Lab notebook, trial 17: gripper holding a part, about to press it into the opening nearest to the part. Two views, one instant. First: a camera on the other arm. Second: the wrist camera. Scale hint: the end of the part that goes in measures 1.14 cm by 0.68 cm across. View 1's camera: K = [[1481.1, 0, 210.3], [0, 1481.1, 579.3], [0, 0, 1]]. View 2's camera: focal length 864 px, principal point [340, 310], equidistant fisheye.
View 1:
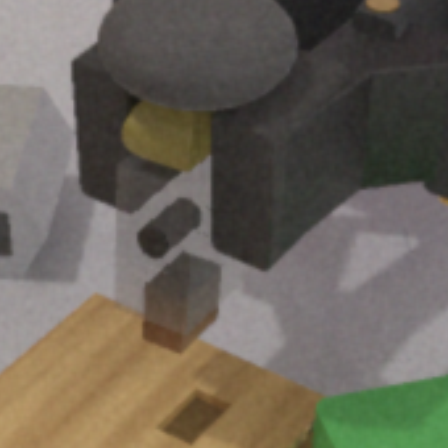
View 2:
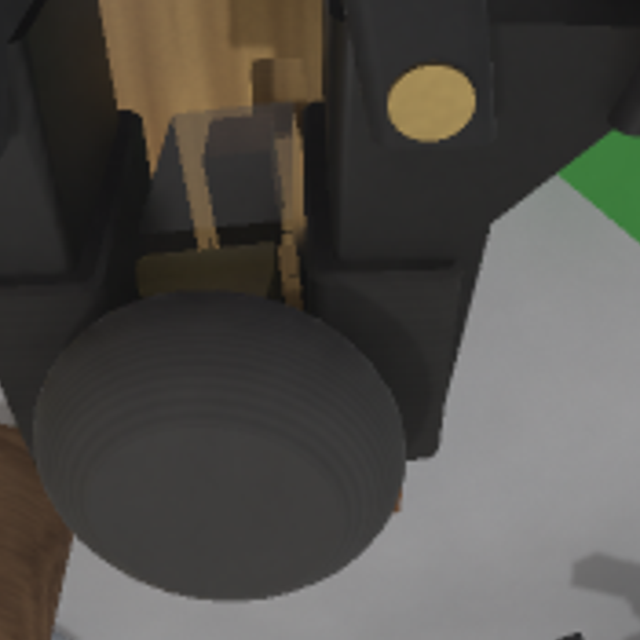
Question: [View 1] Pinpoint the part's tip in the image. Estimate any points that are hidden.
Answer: [180, 330]
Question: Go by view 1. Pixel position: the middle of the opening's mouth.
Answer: [193, 416]
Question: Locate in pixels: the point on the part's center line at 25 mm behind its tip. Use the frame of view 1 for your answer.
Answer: [189, 184]
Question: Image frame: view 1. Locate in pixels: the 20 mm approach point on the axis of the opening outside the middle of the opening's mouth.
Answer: [195, 317]
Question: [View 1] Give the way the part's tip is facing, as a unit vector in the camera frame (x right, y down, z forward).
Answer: [-0.06, 0.72, 0.70]
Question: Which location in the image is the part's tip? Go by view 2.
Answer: [248, 159]
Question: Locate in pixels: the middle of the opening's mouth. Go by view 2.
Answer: [279, 99]
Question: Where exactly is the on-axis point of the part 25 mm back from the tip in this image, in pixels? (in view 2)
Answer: [235, 288]
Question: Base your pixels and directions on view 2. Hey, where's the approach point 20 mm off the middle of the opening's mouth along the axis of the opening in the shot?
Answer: [277, 185]
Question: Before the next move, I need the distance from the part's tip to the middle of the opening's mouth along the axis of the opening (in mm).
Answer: 15.6
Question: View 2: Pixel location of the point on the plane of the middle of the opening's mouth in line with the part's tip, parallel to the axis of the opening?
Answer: [253, 95]
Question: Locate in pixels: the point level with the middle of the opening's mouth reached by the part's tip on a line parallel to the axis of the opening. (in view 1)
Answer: [180, 405]
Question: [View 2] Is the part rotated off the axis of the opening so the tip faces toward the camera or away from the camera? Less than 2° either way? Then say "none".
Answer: away
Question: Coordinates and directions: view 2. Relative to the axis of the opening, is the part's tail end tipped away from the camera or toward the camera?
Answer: toward
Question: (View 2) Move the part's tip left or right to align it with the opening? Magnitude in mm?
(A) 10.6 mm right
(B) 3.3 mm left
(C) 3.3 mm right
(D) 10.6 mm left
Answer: C
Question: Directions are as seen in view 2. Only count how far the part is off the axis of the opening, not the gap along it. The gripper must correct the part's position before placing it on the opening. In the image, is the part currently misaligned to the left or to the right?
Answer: To the left
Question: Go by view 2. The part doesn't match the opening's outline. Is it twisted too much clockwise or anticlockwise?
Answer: anticlockwise
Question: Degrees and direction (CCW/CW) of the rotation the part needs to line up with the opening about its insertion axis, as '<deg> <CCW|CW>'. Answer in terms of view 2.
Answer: 4 CW
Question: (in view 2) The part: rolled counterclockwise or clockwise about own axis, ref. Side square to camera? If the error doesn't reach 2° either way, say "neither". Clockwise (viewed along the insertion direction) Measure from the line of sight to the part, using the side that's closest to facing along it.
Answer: counterclockwise
